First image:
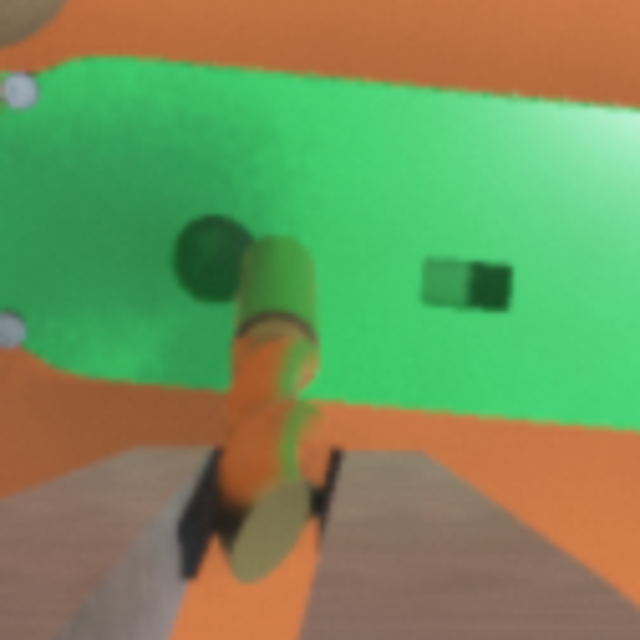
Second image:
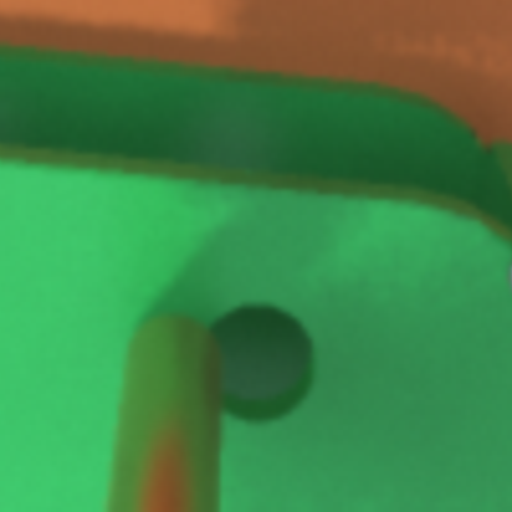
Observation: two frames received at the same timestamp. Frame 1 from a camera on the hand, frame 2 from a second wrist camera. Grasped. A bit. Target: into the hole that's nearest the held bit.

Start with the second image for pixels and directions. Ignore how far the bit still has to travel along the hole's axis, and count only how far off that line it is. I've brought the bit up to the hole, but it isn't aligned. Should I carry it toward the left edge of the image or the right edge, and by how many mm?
The right edge, 8.1 mm
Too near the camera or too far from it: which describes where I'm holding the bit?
Too near the camera.
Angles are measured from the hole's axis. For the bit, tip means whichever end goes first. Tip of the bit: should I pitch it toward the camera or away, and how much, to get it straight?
Toward, 6°
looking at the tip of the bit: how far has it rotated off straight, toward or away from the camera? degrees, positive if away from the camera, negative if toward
+6°
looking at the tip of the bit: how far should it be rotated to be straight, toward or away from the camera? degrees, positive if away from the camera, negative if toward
-6°
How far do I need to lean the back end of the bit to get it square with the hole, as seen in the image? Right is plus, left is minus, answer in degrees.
3°
